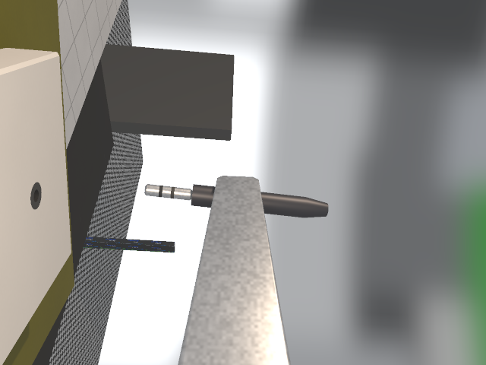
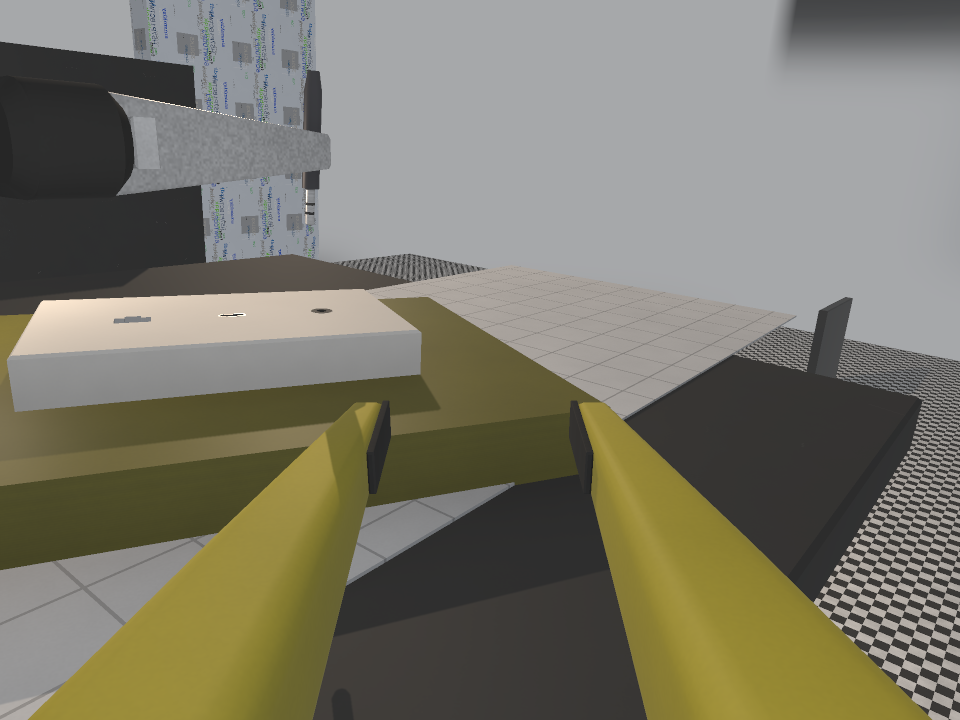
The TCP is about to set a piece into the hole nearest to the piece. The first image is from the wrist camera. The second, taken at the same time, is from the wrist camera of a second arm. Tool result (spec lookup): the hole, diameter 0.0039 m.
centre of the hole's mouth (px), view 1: (36,195)
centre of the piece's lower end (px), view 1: (145,189)
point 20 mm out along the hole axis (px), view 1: (102,200)
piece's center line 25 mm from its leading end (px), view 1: (228,198)
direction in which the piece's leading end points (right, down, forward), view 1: [-0.99, -0.11, -0.12]
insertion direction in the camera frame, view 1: [-1.00, -0.07, -0.06]
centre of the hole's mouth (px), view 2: (321,310)
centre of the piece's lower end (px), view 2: (309,224)
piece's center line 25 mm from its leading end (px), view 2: (311,158)
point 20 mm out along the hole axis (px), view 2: (320,260)
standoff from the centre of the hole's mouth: 33.2 mm
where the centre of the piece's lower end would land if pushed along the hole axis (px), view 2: (311,307)
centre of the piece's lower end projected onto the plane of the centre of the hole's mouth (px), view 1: (30,182)
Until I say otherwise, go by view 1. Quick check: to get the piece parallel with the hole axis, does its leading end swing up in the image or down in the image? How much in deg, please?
3° down
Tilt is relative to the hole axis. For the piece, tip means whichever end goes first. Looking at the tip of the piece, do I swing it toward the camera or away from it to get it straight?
Away
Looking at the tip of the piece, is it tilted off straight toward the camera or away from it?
Toward
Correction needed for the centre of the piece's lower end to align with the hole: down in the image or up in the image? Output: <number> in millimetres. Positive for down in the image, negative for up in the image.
4.0
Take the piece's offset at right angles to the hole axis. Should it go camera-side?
No.
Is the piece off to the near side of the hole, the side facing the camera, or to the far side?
near
